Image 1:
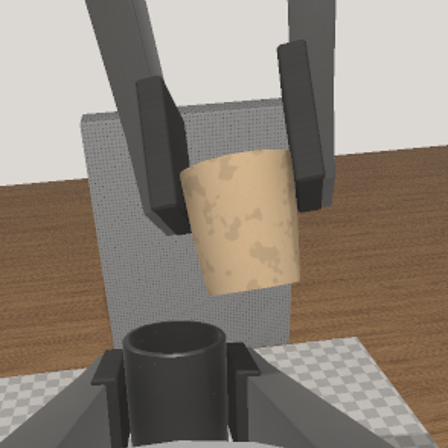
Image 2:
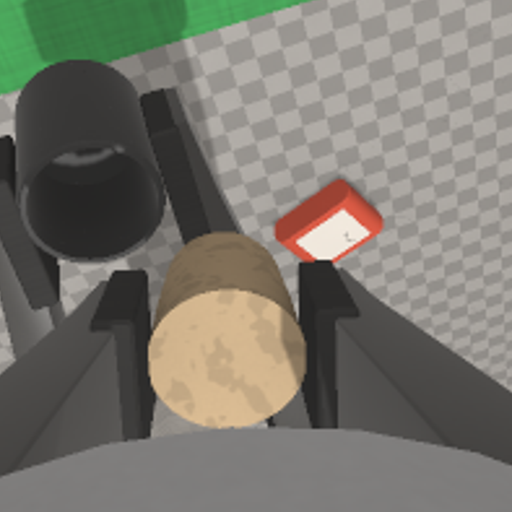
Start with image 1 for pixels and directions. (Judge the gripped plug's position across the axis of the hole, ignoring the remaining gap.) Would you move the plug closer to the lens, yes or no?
No

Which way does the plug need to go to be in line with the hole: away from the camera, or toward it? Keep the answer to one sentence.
It needs to go away from the camera.

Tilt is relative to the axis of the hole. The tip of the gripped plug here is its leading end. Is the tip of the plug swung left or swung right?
It's swung right.

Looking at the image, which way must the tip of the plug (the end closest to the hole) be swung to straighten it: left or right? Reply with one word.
left

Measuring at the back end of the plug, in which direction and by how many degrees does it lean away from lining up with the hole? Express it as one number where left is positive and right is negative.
+7°

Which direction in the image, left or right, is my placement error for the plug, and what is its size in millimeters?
Right, 18 mm

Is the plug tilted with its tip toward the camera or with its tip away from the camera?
It's tilted 14° with its tip toward the camera.
